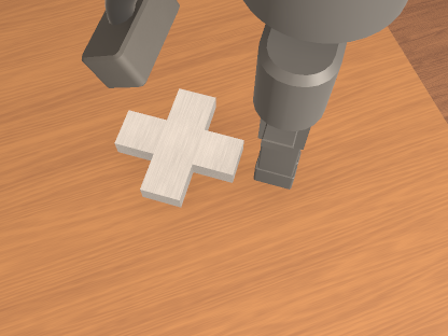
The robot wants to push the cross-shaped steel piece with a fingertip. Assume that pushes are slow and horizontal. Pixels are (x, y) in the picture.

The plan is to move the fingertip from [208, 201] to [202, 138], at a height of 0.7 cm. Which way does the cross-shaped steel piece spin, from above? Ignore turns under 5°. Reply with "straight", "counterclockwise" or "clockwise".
counterclockwise
